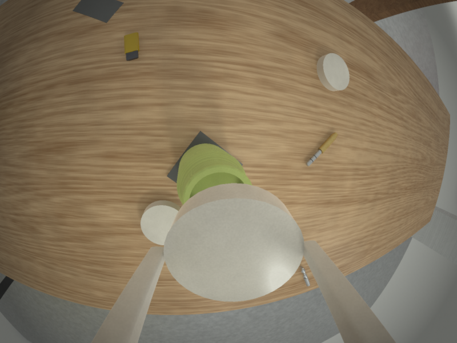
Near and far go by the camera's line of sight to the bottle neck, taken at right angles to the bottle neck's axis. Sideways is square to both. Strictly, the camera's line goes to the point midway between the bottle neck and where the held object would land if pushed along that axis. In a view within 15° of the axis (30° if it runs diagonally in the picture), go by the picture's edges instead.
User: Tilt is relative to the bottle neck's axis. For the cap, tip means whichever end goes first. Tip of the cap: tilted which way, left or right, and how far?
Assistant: 11.7° to the right
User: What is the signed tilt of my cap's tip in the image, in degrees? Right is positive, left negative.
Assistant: 11.7°
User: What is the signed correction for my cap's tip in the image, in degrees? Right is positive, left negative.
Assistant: -11.7°
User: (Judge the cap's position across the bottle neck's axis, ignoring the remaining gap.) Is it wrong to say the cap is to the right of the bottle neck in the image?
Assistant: Yes
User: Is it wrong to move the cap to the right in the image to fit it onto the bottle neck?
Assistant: No
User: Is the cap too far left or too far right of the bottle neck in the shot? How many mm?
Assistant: Left, 2.0 mm
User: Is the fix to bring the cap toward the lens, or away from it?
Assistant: Away from the lens, 1.5 mm.
